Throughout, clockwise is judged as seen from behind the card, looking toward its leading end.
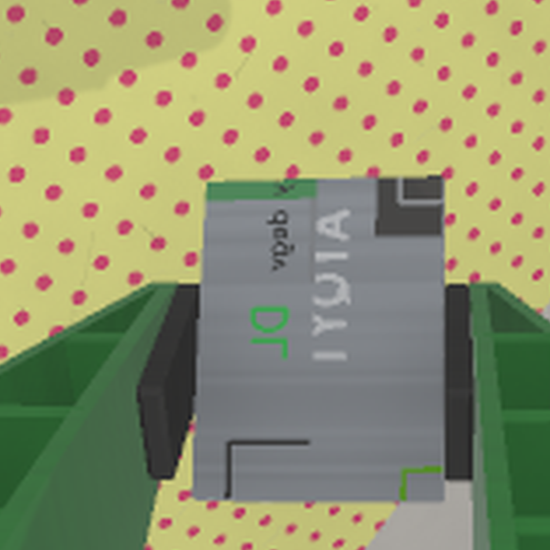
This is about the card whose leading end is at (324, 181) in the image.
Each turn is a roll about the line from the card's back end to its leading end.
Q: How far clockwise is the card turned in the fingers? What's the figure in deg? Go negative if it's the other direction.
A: -3
